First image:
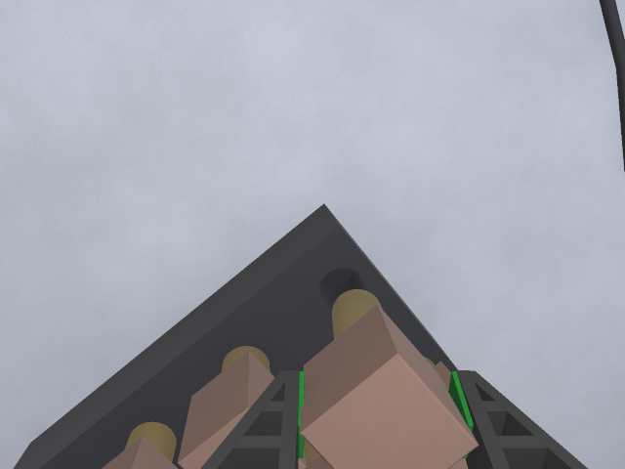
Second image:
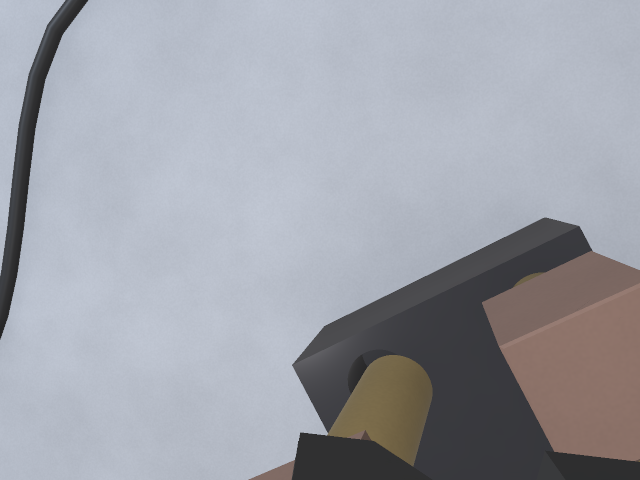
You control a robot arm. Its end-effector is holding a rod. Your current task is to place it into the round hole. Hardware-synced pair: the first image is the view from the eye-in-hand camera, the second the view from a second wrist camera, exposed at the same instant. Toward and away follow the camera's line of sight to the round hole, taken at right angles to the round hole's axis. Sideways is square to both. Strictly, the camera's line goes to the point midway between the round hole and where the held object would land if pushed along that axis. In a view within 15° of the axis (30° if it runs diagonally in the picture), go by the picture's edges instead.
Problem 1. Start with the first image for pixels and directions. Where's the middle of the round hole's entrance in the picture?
(342, 291)
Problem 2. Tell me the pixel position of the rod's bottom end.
(356, 313)
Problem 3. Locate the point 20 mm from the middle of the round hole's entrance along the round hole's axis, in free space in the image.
(351, 309)
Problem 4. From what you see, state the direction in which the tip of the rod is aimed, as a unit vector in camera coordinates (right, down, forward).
[0.00, -0.15, 0.99]
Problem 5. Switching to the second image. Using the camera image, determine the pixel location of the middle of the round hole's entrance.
(380, 382)
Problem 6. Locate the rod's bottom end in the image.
(396, 388)
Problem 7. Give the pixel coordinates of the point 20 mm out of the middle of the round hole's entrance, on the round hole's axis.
(372, 408)
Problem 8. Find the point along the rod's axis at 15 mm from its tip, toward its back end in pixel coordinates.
(385, 415)
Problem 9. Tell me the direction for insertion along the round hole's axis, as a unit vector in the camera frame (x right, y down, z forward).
[0.19, -0.10, 0.98]
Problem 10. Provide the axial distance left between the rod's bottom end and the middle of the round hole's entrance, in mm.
12
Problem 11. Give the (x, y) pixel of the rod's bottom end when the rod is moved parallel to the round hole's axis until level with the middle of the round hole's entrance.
(399, 374)
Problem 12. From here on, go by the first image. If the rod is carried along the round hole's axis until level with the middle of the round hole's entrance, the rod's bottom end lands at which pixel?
(351, 302)
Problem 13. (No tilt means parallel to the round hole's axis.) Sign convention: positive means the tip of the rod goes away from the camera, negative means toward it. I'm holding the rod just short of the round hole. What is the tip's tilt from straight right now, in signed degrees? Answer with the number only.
7
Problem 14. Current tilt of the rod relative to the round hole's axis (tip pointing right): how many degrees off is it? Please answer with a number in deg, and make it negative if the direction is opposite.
3
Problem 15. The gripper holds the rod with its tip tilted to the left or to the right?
The tip is tilted to the right.
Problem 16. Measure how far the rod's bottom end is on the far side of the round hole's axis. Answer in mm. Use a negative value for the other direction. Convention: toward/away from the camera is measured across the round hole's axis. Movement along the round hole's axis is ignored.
6
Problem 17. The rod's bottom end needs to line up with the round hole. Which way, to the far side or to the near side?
near side
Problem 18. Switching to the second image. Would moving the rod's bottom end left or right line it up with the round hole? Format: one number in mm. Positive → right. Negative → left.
-5
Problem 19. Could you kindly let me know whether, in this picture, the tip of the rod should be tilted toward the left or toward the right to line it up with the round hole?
The tip should be tilted toward the left.
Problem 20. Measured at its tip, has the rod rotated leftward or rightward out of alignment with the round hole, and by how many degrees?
Rightward, 5°
